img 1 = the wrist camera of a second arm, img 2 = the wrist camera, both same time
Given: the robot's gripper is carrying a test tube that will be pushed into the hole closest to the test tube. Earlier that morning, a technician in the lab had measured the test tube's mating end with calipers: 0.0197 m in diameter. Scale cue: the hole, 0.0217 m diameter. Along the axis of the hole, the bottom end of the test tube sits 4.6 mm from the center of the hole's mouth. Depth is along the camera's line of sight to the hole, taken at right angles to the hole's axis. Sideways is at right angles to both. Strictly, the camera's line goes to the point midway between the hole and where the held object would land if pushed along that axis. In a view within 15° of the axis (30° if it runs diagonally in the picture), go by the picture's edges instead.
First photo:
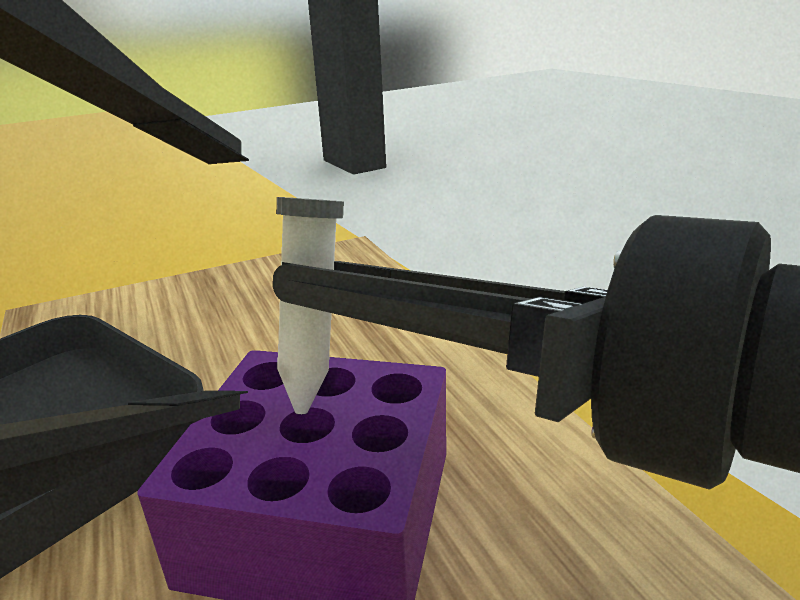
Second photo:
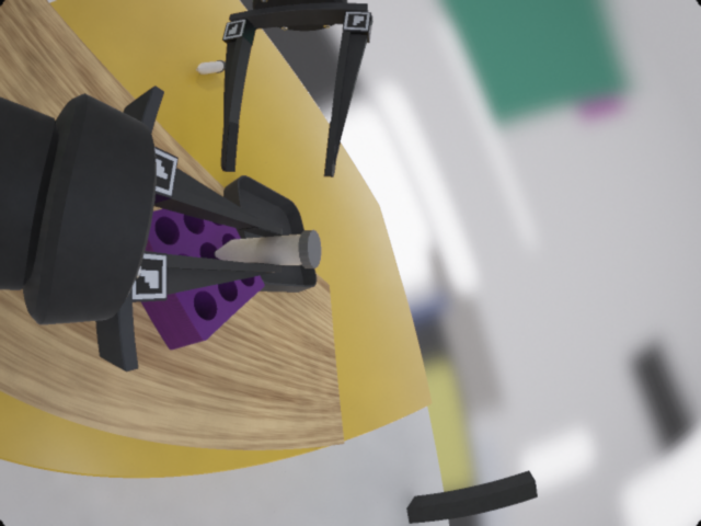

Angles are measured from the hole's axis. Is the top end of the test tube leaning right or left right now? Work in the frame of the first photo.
Right

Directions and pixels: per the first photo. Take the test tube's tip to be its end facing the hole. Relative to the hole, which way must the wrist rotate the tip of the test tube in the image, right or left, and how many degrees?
Right, 10 degrees

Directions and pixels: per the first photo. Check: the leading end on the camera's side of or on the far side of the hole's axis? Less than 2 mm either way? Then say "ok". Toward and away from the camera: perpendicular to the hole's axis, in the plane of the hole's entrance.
far side

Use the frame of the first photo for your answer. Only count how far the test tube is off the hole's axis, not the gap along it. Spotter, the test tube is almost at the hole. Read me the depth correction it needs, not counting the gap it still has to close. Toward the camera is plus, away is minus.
+3 mm

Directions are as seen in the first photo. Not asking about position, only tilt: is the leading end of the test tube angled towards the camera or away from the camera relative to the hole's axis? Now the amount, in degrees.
16° towards

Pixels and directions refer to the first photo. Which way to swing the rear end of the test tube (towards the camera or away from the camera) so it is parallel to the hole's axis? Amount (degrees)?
16° towards

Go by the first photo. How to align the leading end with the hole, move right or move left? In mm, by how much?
2 mm right

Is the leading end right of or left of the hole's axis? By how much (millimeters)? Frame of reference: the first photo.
2 mm left
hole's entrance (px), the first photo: (307, 424)
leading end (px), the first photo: (301, 412)
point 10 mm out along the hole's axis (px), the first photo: (304, 404)
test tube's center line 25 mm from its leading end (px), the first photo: (304, 350)
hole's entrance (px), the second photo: (210, 255)
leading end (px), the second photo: (217, 254)
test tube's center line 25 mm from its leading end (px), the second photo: (241, 252)
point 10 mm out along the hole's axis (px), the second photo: (218, 250)
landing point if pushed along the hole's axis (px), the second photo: (213, 256)
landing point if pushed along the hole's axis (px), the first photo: (302, 421)
